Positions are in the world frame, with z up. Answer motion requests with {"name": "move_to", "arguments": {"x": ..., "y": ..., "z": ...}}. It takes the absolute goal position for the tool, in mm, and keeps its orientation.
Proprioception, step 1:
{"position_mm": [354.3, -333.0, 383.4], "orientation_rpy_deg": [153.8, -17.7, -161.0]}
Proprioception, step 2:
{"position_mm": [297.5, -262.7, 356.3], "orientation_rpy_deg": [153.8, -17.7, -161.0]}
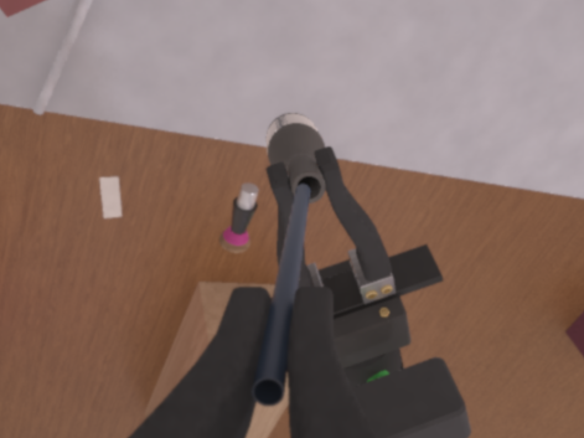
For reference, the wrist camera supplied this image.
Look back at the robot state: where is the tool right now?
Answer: [297.5, -262.7, 356.3]
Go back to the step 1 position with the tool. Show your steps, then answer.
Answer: Now at [297.5, -262.7, 356.3]
Move by [56.8, -70.3, 27.1]
x: 297.5 + 56.8 = 354.3
y: -262.7 - 70.3 = -333.0
z: 356.3 + 27.1 = 383.4
Final answer: {"name": "move_to", "arguments": {"x": 354.3, "y": -333.0, "z": 383.4}}
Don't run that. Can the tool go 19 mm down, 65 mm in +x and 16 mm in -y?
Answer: {"name": "move_to", "arguments": {"x": 362.5, "y": -278.7, "z": 337.3}}
